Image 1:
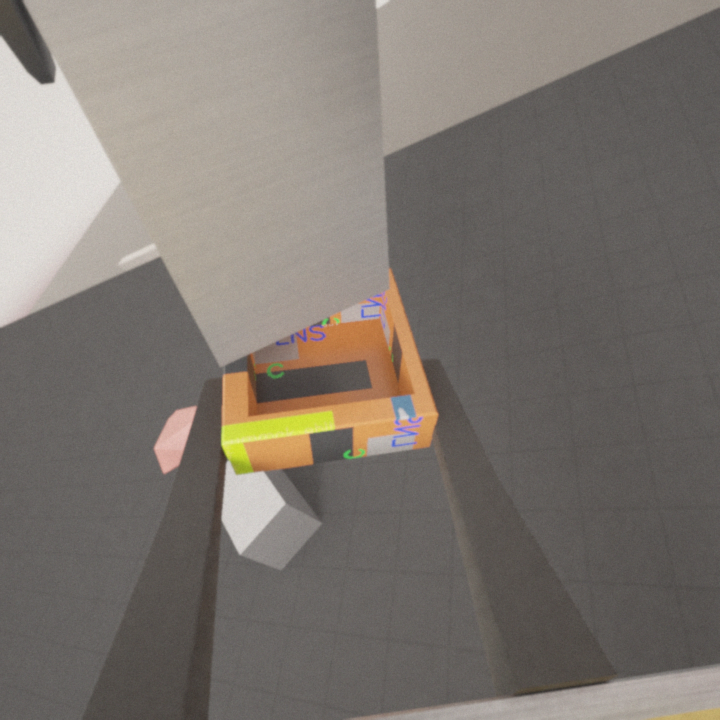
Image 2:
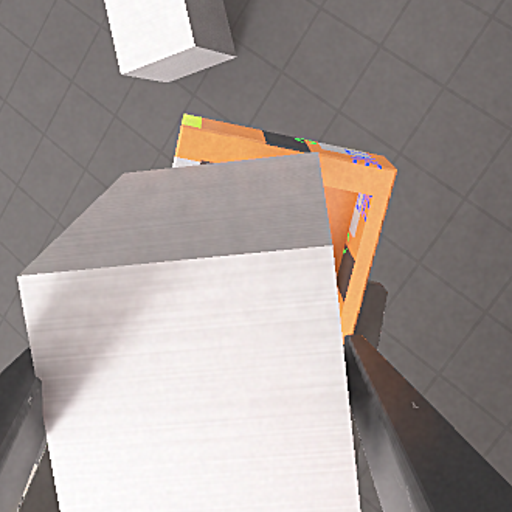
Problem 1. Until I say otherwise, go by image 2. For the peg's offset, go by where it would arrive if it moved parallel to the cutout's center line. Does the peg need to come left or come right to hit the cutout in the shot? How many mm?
Right, 7.5 mm
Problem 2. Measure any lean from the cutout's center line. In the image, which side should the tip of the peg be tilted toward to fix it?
Left
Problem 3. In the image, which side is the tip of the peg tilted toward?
Right
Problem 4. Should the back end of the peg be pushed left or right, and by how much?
Right, 5.3°
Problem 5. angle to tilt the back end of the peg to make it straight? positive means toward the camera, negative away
-1.8°
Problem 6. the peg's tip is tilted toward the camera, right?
no
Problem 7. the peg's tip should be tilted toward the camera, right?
yes
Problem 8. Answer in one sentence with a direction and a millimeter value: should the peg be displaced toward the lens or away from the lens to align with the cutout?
It should be displaced 8.5 mm away from the lens.
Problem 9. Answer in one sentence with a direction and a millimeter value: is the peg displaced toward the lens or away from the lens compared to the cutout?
It is displaced 8.5 mm toward the lens.
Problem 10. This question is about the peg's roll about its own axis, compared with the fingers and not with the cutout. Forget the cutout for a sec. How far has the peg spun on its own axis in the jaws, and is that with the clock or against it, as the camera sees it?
8.8 degrees against the clock
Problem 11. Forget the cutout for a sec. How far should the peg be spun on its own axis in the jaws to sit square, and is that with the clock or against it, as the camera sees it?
8.8 degrees with the clock
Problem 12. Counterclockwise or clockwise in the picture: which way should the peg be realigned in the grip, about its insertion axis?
clockwise
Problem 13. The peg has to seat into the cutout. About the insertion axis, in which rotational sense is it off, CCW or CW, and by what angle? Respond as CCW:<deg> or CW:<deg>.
CCW:19.5
